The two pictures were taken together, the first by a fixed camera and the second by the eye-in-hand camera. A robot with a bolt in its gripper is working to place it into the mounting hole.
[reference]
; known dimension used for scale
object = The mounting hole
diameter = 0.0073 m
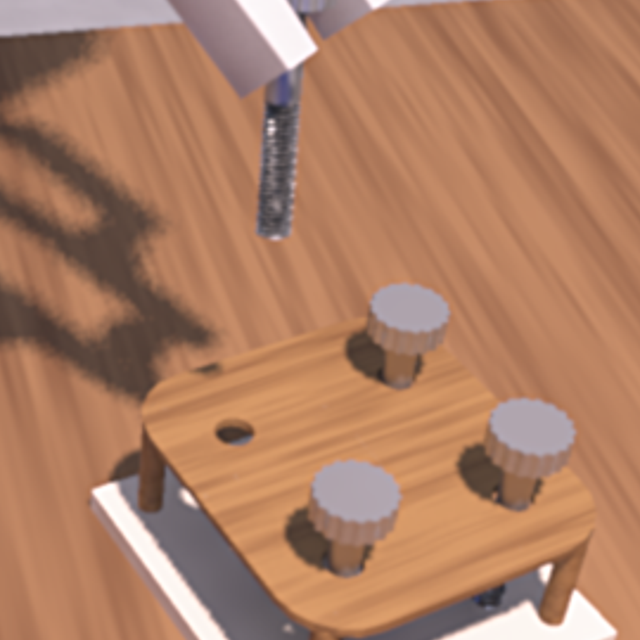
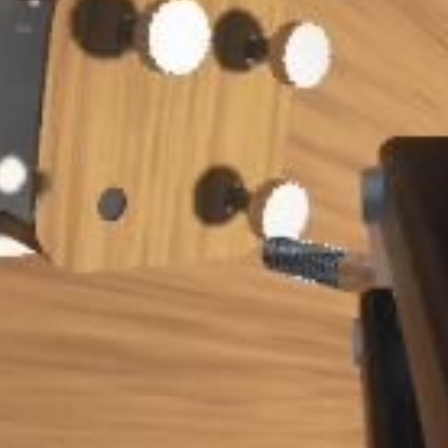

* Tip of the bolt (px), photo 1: (273, 234)
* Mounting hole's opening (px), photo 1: (234, 431)
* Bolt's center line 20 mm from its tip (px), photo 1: (281, 112)
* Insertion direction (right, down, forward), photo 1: [-0.03, 0.75, 0.66]
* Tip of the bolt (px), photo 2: (275, 252)
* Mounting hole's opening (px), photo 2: (112, 204)
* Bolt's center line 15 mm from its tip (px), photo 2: (325, 265)
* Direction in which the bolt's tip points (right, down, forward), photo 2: [-0.53, -0.12, 0.84]
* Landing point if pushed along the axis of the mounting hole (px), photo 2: (124, 197)
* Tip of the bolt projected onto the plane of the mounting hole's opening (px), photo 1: (248, 439)

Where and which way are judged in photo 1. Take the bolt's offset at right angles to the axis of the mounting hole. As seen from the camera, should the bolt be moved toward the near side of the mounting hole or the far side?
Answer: far

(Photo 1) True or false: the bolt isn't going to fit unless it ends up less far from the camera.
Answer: False

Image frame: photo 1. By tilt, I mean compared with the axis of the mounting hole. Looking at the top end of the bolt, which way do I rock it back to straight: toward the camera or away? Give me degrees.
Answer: Toward the camera, 17.3°

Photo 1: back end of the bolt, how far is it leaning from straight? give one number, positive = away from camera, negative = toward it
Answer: +17.3°

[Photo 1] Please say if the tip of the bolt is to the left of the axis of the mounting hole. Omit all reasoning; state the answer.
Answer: No

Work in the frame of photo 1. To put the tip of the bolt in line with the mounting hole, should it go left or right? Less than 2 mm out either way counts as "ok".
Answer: Left

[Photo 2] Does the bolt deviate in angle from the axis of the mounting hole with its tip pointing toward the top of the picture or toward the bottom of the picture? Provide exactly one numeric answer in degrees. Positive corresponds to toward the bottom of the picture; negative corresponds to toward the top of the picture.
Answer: 2.4

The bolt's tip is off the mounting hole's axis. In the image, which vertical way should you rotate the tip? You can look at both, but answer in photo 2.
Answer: Up
